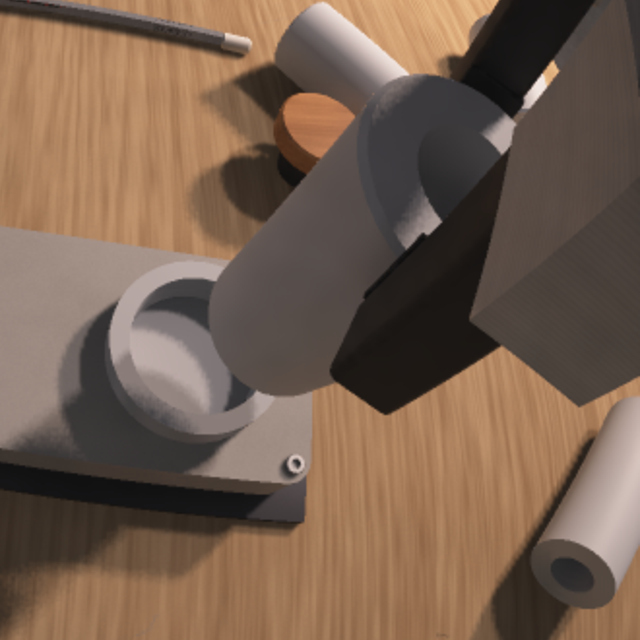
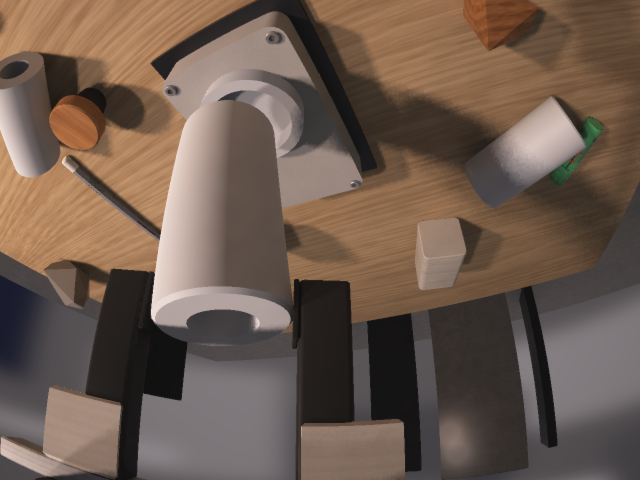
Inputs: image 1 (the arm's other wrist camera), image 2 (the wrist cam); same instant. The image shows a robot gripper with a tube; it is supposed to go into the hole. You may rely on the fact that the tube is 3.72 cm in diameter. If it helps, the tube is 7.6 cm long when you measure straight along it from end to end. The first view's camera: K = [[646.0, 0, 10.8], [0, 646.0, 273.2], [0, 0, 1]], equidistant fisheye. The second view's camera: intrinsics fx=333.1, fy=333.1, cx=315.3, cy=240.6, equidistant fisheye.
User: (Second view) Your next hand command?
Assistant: Swing the tube's rear end 6 degrees to the left and 7 degrees further from the camera, pivoting on its tip. Shift the tube 8 mm to the right and 11 mm further from the camera. Then push it straight in.
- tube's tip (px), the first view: (281, 319)
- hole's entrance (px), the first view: (201, 343)
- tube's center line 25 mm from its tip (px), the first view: (325, 289)
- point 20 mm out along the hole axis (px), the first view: (222, 313)
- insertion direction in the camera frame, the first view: [0.00, 0.46, 0.89]
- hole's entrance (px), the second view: (249, 124)
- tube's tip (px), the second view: (228, 140)
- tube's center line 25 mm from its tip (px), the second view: (225, 183)
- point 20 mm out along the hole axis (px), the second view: (243, 154)
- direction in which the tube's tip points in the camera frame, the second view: [-0.14, -0.81, 0.57]
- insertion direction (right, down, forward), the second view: [0.00, -0.86, 0.51]
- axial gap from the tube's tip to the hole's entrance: 25 mm
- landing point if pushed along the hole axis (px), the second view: (238, 103)
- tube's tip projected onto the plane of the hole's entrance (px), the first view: (247, 357)
